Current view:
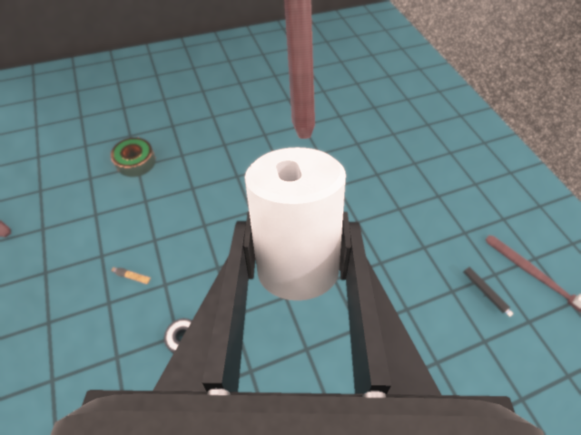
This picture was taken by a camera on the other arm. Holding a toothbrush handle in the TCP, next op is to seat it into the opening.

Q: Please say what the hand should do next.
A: Swing the toothbrush handle's rear end 10.7 degrees towards the camera, pivoting on its leading end. Move the toothbrush handle 0.0051 m left and 0.0046 m towards the camera. Then slide it straight in.

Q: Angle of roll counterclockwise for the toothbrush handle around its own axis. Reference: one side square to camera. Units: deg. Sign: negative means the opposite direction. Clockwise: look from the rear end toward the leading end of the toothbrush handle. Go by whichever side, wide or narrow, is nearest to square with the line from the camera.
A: +10.2

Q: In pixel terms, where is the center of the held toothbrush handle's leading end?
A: (303, 135)

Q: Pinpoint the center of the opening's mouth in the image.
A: (288, 170)

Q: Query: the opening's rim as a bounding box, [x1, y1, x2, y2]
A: [276, 160, 301, 181]

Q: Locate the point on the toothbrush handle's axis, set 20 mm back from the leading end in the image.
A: (300, 67)

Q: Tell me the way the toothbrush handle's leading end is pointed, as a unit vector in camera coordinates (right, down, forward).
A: [0.06, 0.88, 0.47]

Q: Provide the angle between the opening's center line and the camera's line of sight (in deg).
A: 58.3

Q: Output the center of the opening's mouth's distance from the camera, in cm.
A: 12.3 cm

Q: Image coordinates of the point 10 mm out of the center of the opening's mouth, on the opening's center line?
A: (287, 142)

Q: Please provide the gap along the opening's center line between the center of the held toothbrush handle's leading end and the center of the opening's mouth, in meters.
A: 0.0097

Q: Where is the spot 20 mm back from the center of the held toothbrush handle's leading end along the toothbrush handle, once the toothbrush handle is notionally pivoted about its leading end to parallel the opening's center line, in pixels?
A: (302, 70)

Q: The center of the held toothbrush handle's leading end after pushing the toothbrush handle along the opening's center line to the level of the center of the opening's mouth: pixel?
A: (304, 162)
